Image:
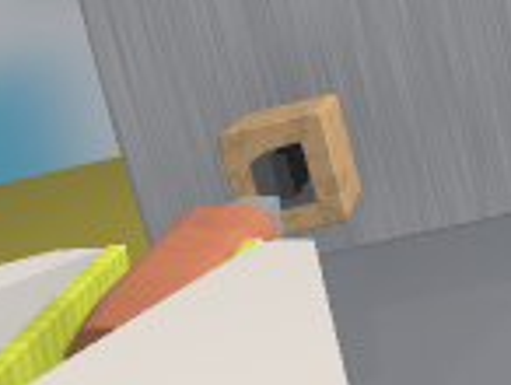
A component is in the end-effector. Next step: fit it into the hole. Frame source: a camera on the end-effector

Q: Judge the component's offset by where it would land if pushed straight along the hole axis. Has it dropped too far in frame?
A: Yes
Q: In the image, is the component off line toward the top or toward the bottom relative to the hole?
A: Toward the bottom
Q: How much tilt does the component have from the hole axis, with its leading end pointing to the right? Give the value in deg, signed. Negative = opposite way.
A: 0
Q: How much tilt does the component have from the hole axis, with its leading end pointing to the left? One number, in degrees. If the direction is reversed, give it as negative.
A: 0
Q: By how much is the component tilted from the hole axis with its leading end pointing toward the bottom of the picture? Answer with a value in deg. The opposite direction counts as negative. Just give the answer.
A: 0
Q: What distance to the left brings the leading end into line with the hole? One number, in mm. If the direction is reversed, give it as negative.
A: -1
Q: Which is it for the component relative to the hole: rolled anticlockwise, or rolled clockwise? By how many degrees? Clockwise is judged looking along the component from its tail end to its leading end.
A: Clockwise, 11 deg
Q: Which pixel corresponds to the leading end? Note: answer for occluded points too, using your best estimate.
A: (253, 227)
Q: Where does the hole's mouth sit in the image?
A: (282, 178)
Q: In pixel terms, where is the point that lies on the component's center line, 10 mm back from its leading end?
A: (234, 252)
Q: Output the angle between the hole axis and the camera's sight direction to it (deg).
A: 18 deg
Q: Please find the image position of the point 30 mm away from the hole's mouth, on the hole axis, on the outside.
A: (229, 243)
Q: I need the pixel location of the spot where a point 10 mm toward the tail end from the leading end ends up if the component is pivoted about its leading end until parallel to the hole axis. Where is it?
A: (234, 252)
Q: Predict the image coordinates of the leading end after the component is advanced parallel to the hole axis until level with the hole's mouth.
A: (278, 194)
